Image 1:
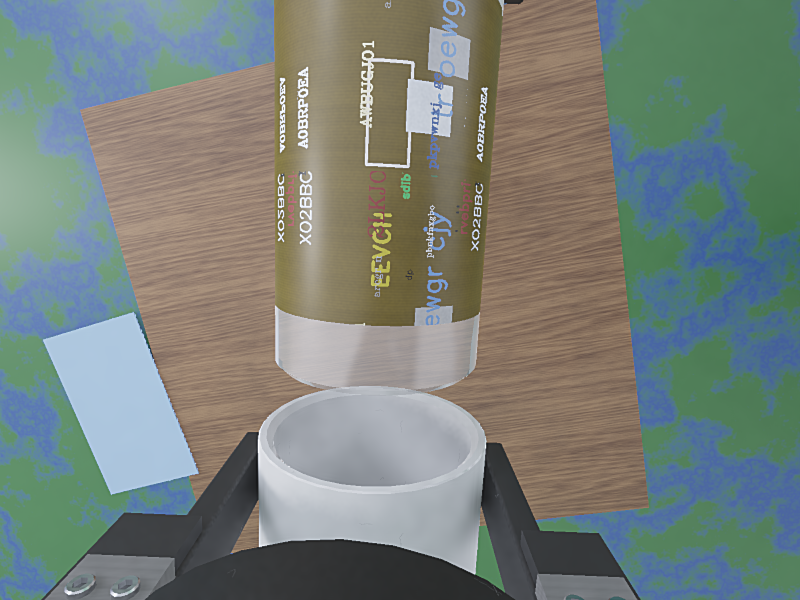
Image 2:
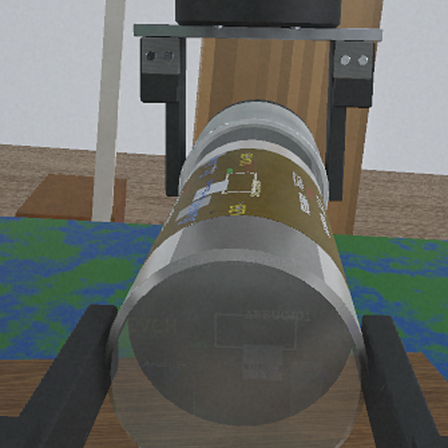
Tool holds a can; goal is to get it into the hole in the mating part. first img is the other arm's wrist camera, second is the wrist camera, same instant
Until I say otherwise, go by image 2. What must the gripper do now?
It's lined up and straight, so push it straight in.
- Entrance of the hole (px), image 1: [374, 425]
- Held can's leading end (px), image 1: [376, 360]
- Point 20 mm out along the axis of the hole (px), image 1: [376, 365]
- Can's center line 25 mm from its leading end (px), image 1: [379, 281]
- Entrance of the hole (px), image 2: [253, 192]
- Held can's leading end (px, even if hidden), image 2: [251, 207]
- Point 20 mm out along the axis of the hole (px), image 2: [251, 206]
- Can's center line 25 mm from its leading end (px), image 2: [249, 228]
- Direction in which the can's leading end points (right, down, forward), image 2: [0.04, -0.16, 0.99]
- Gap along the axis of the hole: 21.8 mm
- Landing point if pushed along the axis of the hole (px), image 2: [253, 192]
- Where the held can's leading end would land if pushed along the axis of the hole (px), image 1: [374, 425]
